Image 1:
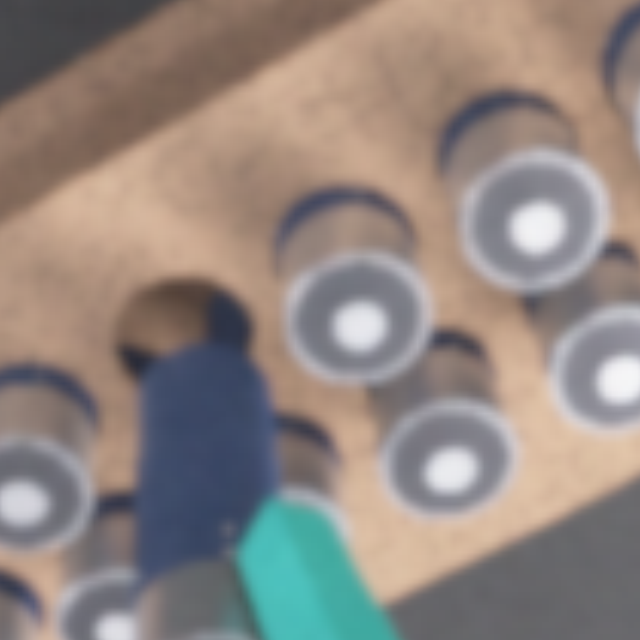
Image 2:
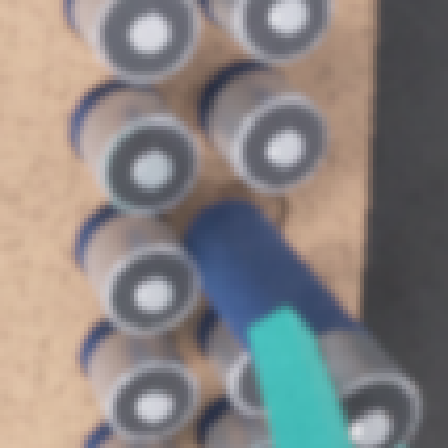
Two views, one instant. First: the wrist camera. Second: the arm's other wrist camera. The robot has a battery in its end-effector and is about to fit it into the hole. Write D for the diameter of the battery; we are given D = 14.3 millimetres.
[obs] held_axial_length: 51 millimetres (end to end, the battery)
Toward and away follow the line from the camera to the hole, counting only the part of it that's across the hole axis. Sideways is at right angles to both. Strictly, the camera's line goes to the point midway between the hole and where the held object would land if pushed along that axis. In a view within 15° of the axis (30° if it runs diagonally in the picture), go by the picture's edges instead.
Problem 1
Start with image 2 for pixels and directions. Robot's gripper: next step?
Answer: Shift the battery 3.7 mm to the right and 3.2 mm further from the camera. Then push it straight in.
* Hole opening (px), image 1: [184, 338]
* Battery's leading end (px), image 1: [204, 399]
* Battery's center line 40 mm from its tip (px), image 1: [212, 633]
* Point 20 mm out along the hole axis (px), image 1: [187, 438]
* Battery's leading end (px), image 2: [225, 239]
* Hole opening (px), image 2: [242, 222]
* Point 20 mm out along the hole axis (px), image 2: [292, 283]
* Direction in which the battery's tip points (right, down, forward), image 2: [-0.20, -0.34, 0.92]
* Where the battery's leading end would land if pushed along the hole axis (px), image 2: [213, 224]
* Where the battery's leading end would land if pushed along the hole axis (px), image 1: [203, 374]
